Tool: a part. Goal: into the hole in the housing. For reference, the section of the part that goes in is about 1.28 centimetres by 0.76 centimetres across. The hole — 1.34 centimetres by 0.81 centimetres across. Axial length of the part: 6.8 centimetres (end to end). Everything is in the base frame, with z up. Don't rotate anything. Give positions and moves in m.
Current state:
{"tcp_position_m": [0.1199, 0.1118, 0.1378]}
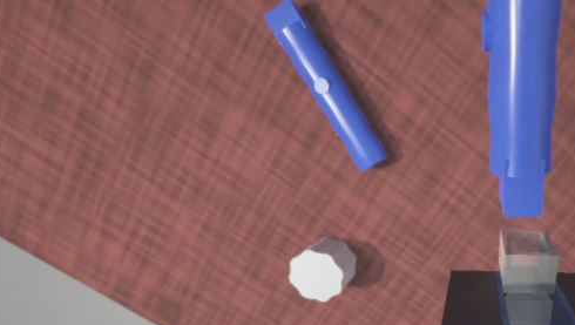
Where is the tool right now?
[0.1199, 0.1118, 0.1378]
